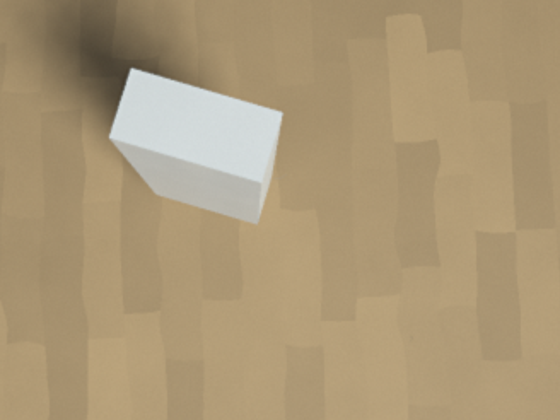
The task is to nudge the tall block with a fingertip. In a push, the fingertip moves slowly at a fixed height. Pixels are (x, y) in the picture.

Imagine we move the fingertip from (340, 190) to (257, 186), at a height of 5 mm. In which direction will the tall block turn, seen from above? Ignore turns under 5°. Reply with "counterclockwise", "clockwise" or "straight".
straight
